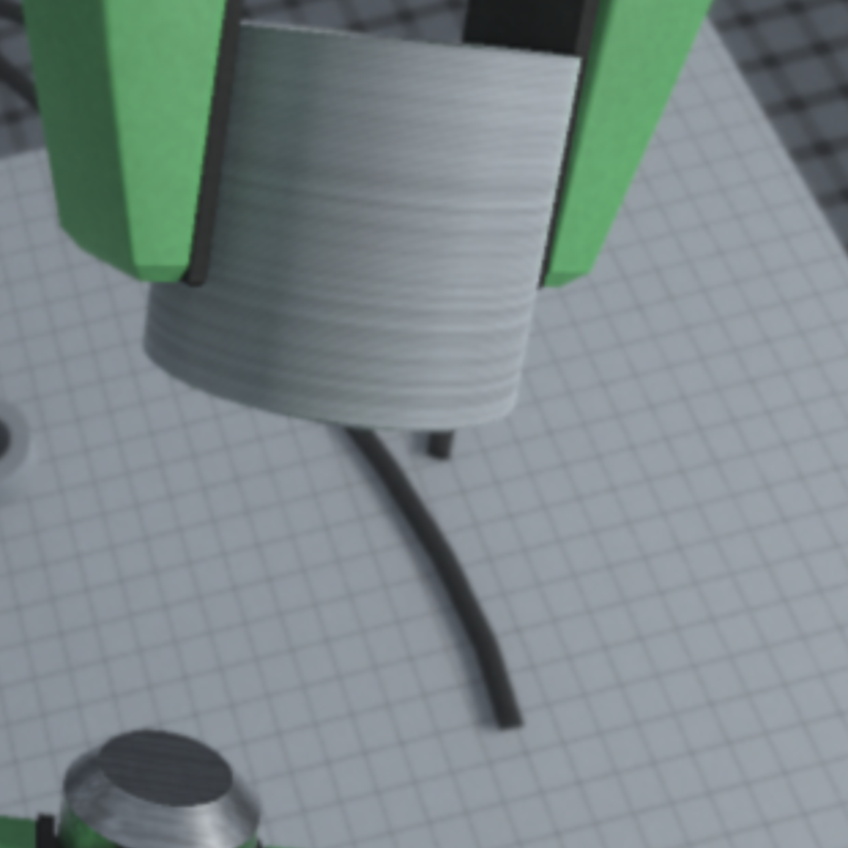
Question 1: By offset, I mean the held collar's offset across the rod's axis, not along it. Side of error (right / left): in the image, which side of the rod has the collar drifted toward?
Right

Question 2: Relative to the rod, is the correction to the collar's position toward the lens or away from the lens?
Toward the lens
